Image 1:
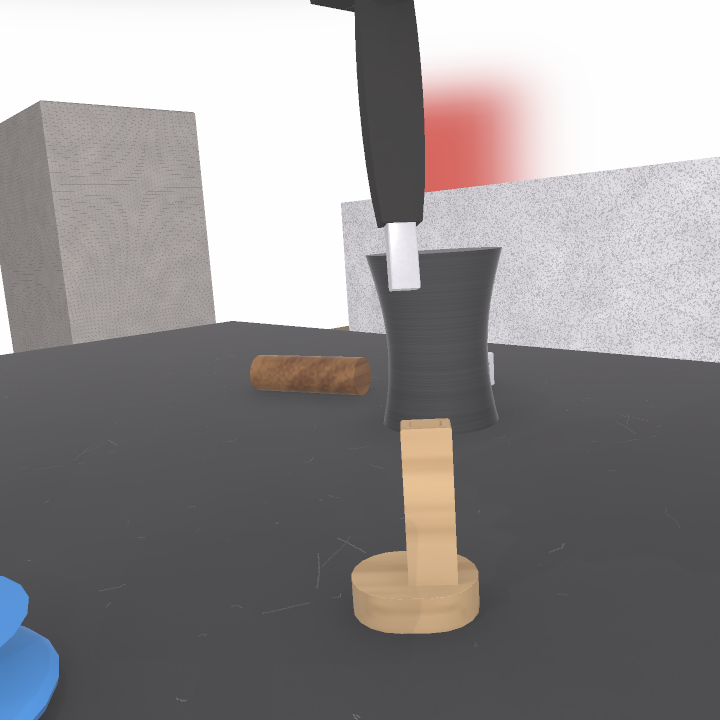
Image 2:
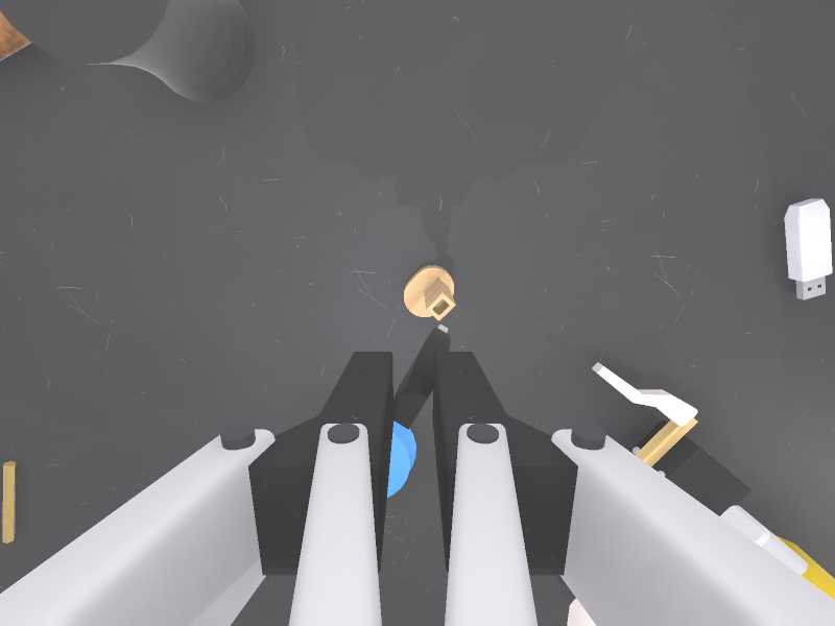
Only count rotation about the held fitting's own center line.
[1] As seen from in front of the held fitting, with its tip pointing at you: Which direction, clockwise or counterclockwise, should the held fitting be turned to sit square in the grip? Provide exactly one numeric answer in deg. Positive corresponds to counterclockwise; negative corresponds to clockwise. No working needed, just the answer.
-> -29
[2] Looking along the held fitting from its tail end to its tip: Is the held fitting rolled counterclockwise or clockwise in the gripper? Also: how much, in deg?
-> Clockwise, 29°
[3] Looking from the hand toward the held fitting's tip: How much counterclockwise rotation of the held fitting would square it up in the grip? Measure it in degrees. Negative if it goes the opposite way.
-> +29
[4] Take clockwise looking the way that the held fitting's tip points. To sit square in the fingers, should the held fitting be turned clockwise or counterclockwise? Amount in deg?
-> Counterclockwise, 29°
